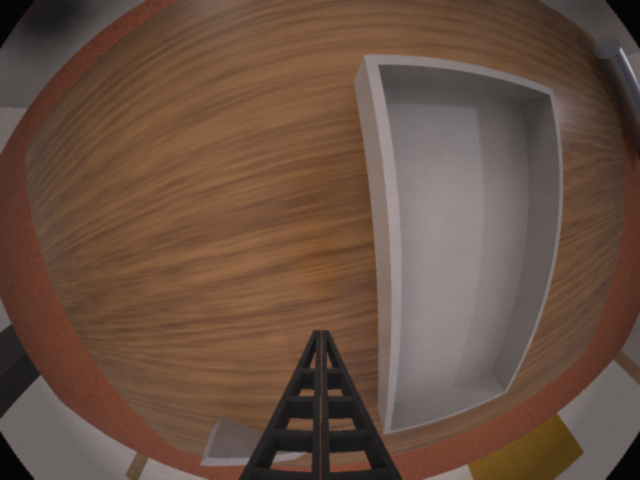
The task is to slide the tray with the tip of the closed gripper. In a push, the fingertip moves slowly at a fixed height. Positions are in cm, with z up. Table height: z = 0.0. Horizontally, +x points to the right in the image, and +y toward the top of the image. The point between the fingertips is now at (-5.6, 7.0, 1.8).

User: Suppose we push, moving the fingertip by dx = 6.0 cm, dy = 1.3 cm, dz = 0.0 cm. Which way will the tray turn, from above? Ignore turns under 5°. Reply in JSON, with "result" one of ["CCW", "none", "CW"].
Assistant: {"result": "none"}

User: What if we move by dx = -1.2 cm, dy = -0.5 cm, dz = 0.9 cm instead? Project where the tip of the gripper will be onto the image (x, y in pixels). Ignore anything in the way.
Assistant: (293, 359)
